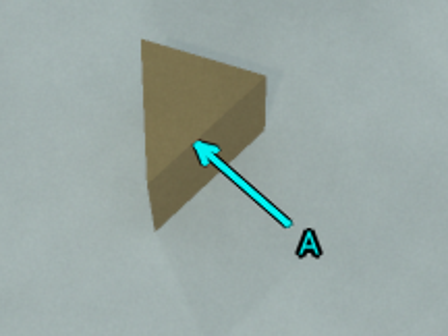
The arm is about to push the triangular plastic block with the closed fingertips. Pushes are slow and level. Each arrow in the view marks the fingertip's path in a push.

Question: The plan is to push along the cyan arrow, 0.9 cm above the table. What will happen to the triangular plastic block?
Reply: It slides along with almost no turn.
